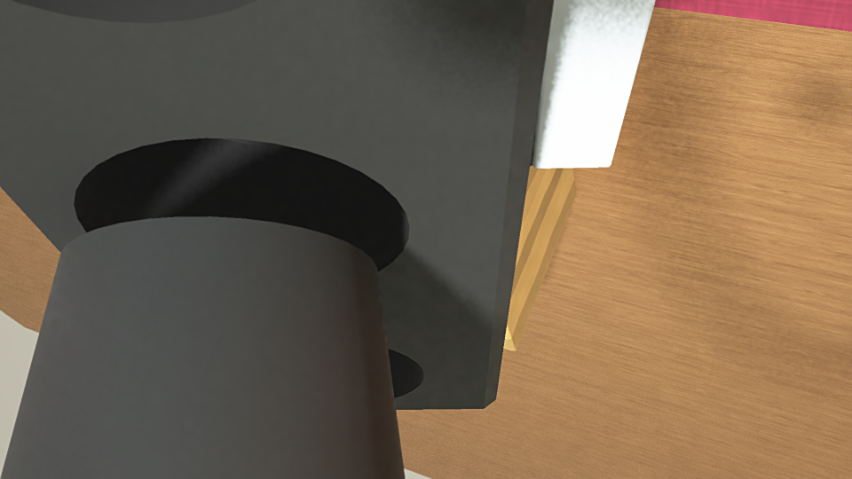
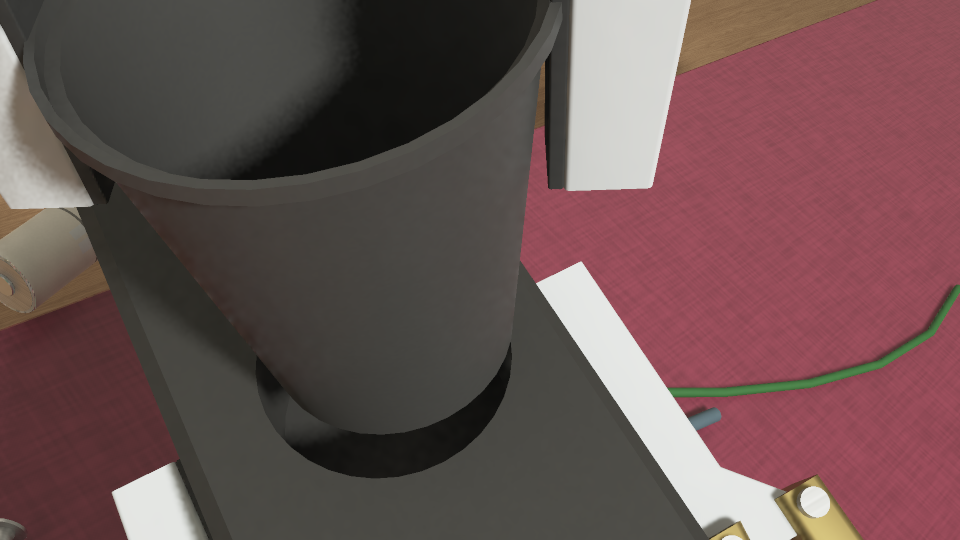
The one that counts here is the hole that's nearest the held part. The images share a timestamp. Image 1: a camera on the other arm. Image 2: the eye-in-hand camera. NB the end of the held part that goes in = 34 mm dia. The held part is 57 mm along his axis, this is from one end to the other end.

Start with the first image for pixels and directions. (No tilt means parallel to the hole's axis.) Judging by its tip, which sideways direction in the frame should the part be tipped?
Right
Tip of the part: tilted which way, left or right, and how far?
2.9° to the left
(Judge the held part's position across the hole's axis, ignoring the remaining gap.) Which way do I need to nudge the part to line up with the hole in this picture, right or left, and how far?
Right, 1.9 mm
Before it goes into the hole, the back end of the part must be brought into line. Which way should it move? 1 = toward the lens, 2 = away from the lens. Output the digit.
1
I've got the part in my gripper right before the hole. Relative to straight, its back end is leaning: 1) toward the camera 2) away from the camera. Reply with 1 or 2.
2
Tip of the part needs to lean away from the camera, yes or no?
Yes
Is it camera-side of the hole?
No.
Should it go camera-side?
Yes.
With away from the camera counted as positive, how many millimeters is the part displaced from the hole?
1.9 mm
